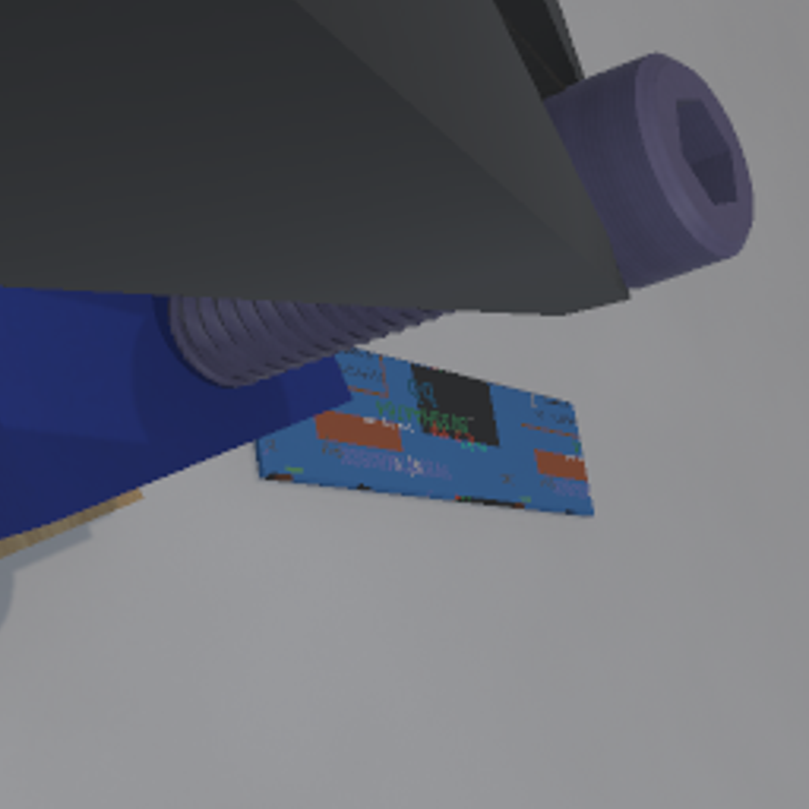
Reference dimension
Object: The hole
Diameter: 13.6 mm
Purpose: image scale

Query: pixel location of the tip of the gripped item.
[216, 329]
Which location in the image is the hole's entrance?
[210, 320]
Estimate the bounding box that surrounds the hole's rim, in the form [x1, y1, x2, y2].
[152, 252, 263, 388]
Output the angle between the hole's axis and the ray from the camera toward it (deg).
52.8 deg
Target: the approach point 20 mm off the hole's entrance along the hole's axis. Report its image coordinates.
[392, 258]
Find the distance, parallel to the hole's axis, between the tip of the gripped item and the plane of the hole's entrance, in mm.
0.4 mm
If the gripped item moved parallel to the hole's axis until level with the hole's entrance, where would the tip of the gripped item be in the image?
[212, 330]
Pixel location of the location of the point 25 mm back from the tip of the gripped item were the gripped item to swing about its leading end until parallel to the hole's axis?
[446, 252]
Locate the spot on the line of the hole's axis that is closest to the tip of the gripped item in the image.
[214, 319]
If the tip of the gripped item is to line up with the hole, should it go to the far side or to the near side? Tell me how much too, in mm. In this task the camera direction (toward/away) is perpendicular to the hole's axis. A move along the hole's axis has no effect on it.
Far side, 0.3 mm
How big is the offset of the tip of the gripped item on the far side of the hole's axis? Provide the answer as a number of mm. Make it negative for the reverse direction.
-0.3
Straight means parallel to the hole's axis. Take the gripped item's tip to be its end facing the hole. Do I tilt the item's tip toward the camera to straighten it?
Yes.
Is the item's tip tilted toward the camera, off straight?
No.
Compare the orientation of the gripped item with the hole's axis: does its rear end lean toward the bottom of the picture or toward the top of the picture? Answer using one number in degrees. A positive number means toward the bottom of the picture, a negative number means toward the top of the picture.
-1.1
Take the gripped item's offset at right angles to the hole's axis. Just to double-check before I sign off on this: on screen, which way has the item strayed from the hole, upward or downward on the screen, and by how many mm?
Downward, 1.0 mm
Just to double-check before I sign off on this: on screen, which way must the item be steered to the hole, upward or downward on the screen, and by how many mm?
Upward, 1.0 mm
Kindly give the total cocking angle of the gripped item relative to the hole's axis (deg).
3.0 deg
